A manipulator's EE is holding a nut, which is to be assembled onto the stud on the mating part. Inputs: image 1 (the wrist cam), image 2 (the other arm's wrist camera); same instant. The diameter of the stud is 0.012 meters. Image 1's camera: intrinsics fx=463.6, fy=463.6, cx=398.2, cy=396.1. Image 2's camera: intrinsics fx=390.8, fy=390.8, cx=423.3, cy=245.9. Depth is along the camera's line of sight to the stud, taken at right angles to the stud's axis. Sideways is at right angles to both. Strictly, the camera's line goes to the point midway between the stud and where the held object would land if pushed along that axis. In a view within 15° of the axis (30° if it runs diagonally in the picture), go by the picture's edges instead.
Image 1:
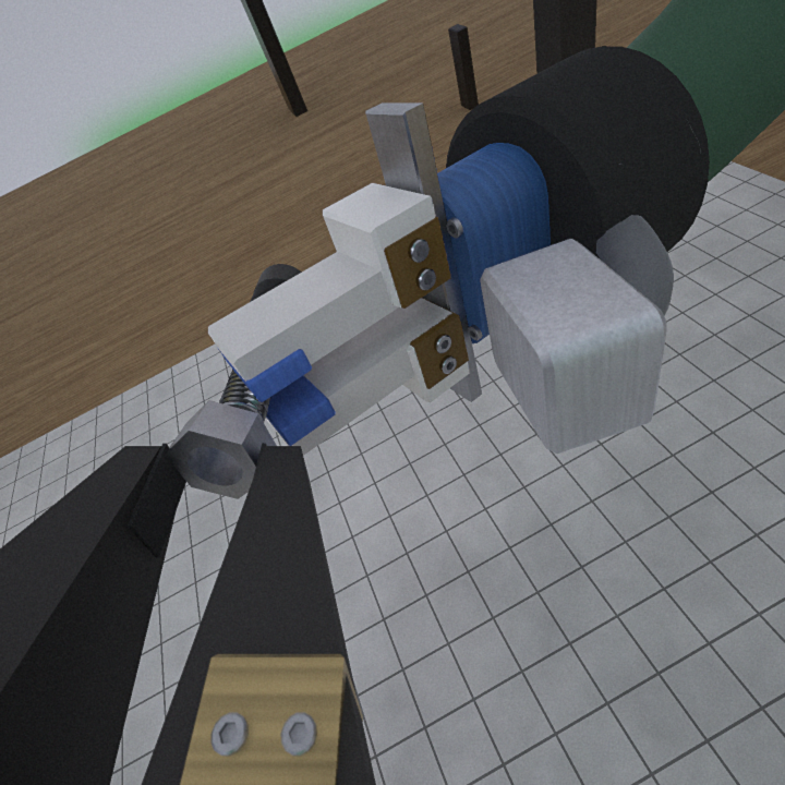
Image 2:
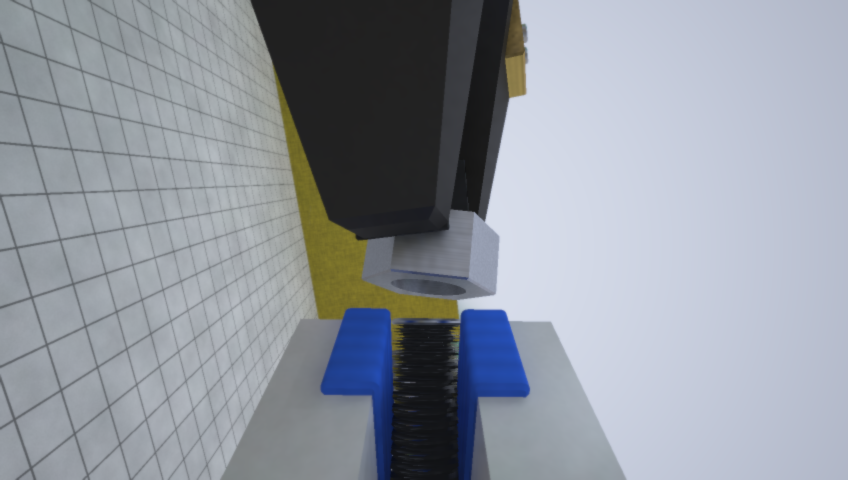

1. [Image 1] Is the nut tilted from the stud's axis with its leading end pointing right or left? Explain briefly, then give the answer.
Leading end at [232, 435]
10 mm back along its center line: [215, 466]
If it were straight, that would be at [221, 468]
The difference has a component of 6.4 px left
At about 4.76 px/mm, that's 6.4 / 4.76 = 1.3 mm
Its tail end leans asin(1.3 / 10) = 7° that way, so its leading end points right
Answer: Right
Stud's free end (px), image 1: [238, 420]
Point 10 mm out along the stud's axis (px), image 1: [228, 451]
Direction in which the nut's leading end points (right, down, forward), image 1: [0.11, -0.62, 0.77]
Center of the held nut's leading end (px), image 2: [428, 287]
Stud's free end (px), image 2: [427, 318]
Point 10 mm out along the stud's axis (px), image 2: [427, 257]
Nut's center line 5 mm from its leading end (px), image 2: [431, 258]
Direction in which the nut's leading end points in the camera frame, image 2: [-0.11, 0.95, -0.28]
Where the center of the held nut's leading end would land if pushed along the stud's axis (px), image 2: [428, 318]
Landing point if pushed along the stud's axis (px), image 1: [238, 419]
